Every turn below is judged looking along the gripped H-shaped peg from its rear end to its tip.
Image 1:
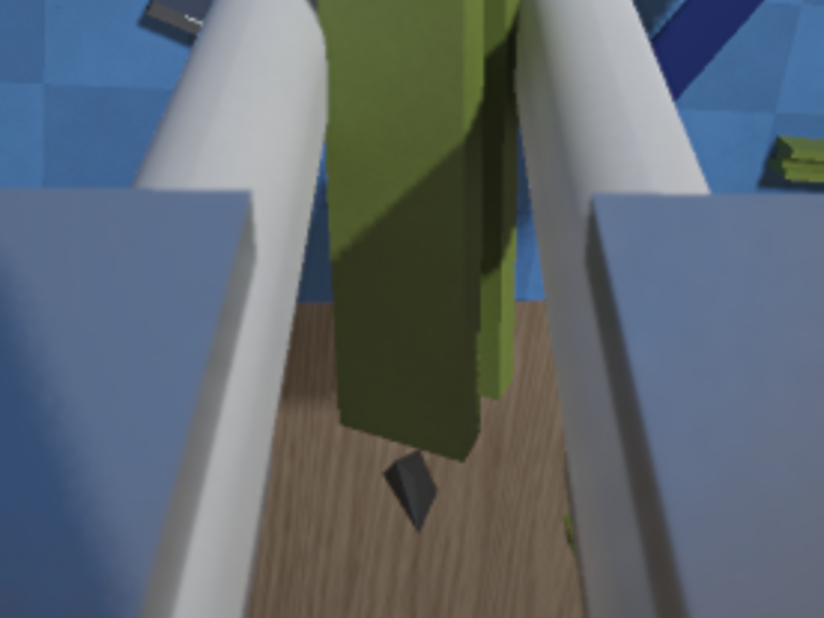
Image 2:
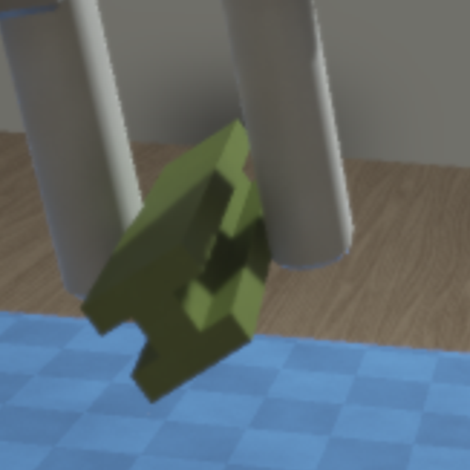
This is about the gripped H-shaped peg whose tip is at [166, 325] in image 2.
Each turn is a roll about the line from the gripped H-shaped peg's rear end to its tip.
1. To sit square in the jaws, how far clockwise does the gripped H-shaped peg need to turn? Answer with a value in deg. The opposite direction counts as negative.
-24.4
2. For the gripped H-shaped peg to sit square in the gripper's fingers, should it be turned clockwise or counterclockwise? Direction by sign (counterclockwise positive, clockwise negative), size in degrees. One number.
24.4
